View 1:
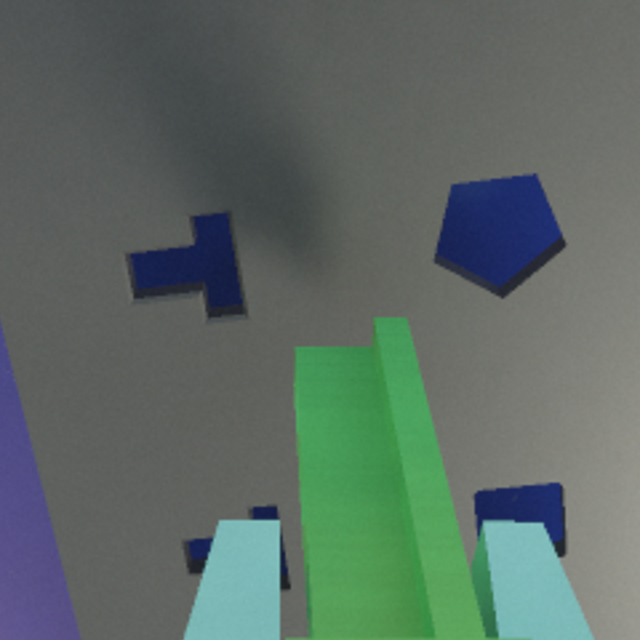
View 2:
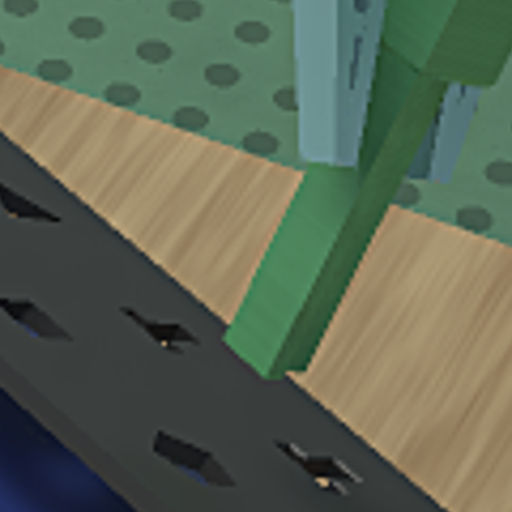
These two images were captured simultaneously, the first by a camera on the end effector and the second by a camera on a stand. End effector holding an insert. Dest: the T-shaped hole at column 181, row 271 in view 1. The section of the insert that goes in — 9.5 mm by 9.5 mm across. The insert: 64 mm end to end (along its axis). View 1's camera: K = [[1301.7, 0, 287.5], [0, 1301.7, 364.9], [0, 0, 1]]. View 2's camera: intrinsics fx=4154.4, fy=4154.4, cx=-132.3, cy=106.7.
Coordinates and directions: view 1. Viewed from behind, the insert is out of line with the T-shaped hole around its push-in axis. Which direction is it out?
Clockwise
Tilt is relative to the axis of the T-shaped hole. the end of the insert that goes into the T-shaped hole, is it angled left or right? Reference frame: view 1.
left
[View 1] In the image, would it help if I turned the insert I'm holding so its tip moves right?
Yes
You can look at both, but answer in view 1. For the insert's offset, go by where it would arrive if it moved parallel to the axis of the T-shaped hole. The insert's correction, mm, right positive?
-16 mm
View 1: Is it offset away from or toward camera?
Away
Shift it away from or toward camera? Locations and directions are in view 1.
Toward
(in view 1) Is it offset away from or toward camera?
Away
